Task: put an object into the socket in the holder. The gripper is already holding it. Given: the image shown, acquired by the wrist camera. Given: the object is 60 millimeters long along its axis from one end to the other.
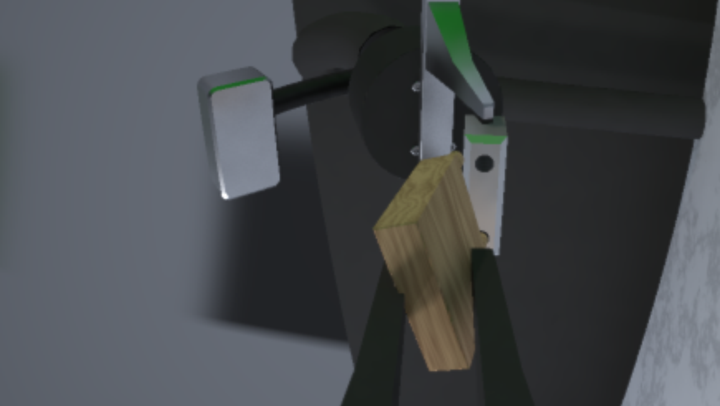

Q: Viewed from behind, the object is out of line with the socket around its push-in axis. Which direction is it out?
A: Counterclockwise
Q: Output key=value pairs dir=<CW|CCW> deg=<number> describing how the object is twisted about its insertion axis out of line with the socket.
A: dir=CCW deg=18.0
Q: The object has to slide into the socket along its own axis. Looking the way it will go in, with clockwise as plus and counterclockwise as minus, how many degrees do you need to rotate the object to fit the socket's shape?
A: +18.0°
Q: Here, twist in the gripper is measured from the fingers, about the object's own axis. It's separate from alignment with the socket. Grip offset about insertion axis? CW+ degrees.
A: -18.0°
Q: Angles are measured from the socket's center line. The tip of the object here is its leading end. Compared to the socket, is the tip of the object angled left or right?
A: Right.
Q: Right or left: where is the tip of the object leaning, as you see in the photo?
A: right
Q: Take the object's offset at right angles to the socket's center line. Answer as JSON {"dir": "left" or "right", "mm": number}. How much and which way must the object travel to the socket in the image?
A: {"dir": "right", "mm": 4.9}
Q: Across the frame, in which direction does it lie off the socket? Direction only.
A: left
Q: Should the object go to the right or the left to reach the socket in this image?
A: The right
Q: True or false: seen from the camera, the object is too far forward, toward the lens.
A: True
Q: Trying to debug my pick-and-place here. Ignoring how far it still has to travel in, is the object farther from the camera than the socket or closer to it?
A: Closer
